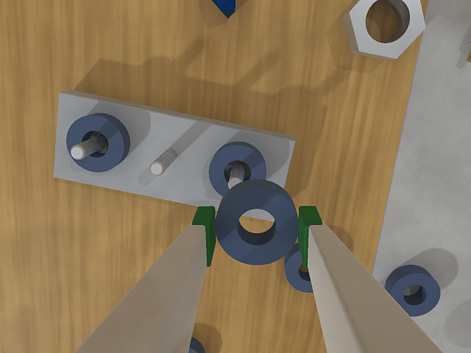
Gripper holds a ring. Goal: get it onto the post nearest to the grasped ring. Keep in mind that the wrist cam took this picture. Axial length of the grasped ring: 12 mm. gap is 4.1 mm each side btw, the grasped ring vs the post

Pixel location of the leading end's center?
[256, 216]
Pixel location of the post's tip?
[235, 185]
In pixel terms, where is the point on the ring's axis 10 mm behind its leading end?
[256, 225]
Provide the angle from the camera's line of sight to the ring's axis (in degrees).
22
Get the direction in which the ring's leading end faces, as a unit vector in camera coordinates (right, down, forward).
[0.04, -0.27, 0.96]
